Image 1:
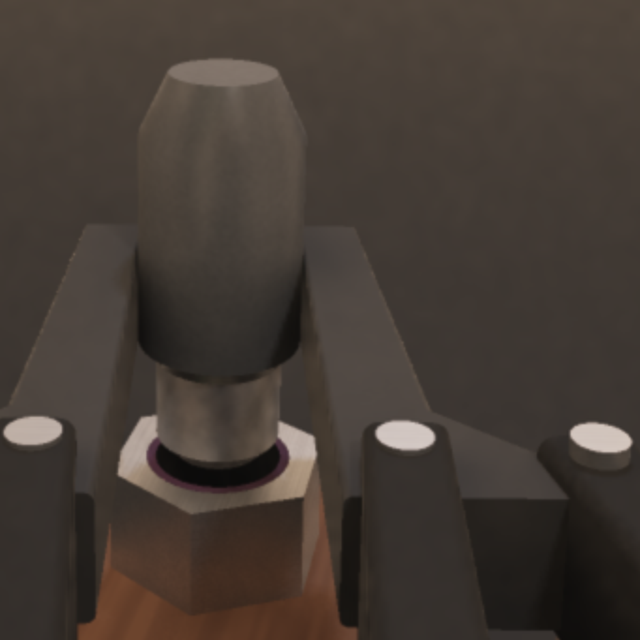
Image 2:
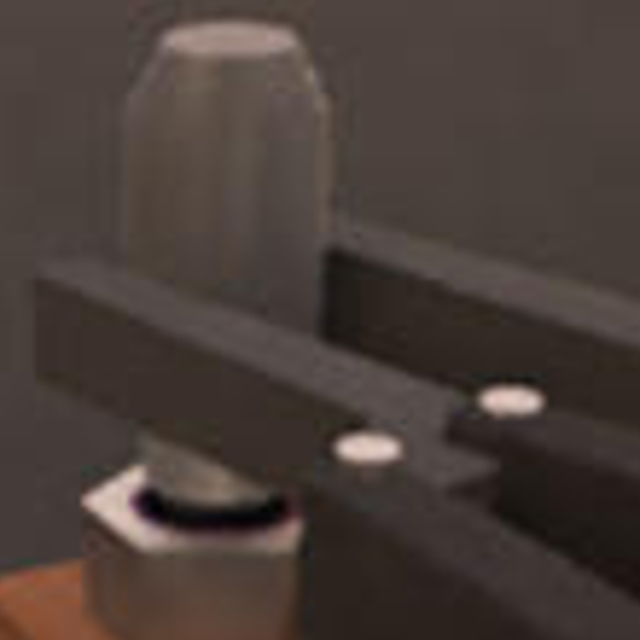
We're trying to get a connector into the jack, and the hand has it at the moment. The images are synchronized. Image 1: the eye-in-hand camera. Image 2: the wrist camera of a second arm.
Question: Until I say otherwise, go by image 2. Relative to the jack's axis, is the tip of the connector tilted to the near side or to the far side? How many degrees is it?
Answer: Far side, 1°

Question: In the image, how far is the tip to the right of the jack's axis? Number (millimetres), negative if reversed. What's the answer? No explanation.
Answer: -0.1

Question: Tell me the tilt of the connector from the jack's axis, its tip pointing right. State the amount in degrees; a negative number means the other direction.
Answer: -1

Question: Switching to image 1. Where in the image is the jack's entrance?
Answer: (217, 454)

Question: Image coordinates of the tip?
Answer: (217, 445)

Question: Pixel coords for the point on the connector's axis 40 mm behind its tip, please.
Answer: (222, 124)

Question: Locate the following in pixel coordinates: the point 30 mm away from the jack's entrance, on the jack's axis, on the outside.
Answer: (219, 216)

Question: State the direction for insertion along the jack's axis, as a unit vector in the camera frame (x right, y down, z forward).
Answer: [0.00, 0.98, 0.21]

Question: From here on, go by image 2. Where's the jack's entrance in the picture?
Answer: (215, 502)

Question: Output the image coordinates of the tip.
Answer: (215, 492)

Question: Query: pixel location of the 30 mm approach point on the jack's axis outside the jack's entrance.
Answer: (218, 215)

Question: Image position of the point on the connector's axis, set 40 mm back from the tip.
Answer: (227, 103)

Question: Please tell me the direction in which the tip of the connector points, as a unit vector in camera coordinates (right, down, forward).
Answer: [0.05, 0.92, 0.38]

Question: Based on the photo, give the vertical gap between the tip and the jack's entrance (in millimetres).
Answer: 1.1 mm

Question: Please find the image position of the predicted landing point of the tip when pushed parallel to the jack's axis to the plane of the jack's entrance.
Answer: (214, 503)

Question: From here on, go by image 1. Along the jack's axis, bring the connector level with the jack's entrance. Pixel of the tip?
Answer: (217, 454)
